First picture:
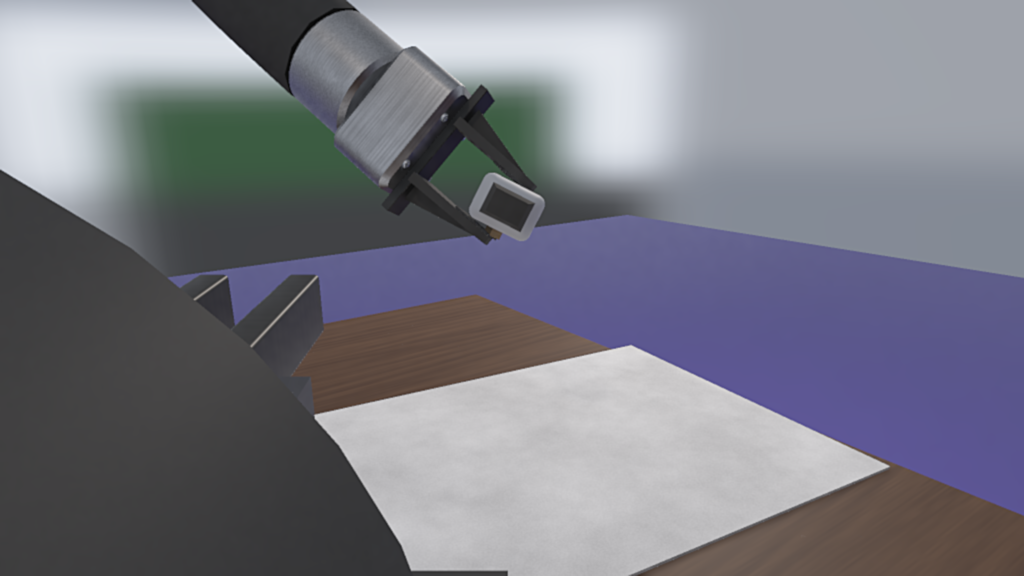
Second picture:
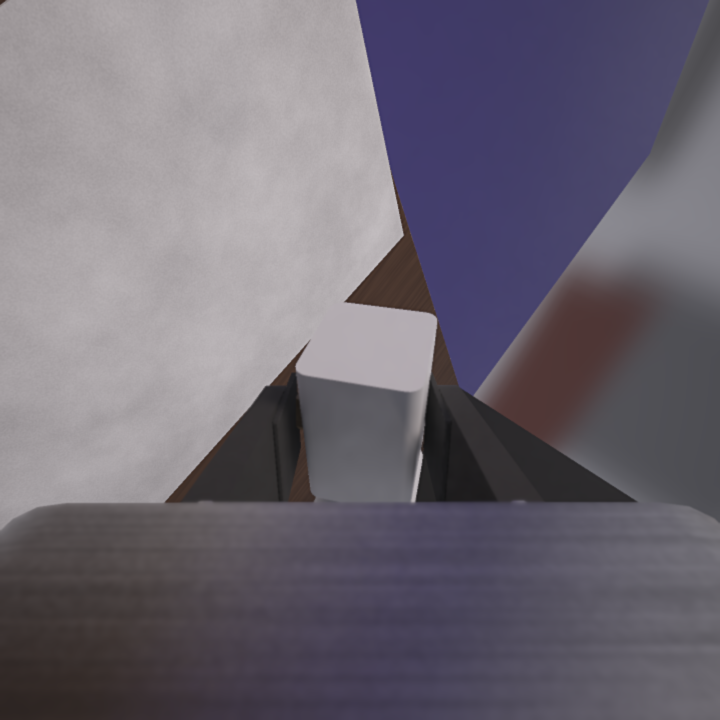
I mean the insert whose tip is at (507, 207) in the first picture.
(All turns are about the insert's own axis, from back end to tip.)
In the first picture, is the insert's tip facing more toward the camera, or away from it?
Toward
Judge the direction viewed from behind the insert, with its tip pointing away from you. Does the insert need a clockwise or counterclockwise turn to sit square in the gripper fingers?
Counterclockwise
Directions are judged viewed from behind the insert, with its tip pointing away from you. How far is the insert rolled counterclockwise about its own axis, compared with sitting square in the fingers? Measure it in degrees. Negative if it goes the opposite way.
-14
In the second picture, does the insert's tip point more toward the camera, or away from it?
Away
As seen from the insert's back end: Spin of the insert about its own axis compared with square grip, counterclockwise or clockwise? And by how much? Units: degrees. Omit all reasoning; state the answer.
14° clockwise
